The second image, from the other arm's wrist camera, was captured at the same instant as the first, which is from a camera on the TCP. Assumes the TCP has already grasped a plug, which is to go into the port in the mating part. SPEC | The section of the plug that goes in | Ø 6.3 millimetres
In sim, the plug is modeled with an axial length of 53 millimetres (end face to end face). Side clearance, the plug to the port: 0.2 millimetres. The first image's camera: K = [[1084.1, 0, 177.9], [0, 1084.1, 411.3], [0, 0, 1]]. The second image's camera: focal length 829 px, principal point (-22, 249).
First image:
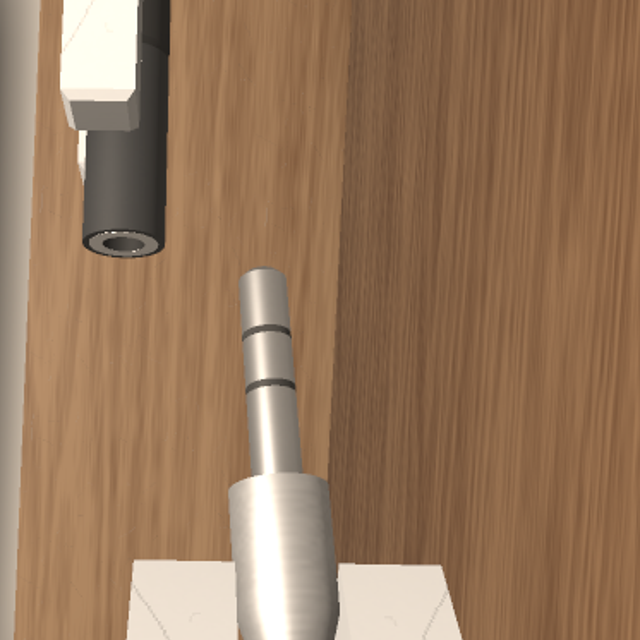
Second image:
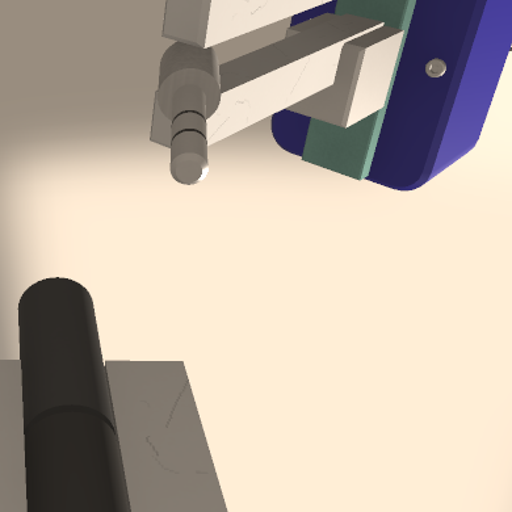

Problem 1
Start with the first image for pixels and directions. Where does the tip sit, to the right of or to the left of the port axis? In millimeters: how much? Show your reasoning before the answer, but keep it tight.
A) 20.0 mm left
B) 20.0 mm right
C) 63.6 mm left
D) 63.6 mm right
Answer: Tip at (261, 274), port at (123, 244)
Gap along the axis ≈ 12.2 mm
Pushed straight in, it lands at (262, 188)
Its miss has a component of 136.9 px right
Scale that way ≈ 6.86 px/mm
Offset = 136.9 / 6.86 = 20.0 mm
So: B

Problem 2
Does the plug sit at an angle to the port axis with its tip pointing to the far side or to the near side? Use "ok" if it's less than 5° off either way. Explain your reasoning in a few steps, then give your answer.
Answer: If it were straight, the plug would be seen about 71° from end-on
It's seen about 61° from end-on
Its rear end leans 71 - 61 = 10° to the near side, so its tip points to the far side
So: Far side

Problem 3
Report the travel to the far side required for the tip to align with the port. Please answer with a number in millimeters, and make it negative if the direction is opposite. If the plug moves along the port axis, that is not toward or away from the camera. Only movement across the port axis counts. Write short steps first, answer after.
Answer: The first image: tip at (261, 274), port at (123, 244)
The second image: tip at (188, 171), port at (55, 308)
Let g be the gap along the axis, d the offset away from the first image's camera, and s the offset to the right in the first image
s ≈ 20.0 mm
In the first image it looks 3.3 mm out along the axis: 0.94 g + 0.34 d - 0.02 s = 3.3
In the second image it looks 25.0 mm across the axis (right is positive): -0.99 d + 0.12 s = 25.0
Solving: g = 12.2 mm, d = -22.8 mm
So: 22.8

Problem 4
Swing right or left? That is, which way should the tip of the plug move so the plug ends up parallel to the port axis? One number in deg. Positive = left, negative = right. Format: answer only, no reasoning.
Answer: -3
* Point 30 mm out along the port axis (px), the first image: (117, 433)
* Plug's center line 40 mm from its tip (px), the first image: (284, 568)
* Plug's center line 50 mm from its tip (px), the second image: (189, 58)
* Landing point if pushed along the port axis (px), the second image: (204, 206)

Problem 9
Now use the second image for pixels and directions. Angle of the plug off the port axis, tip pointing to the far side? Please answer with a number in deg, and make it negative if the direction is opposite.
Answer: 0
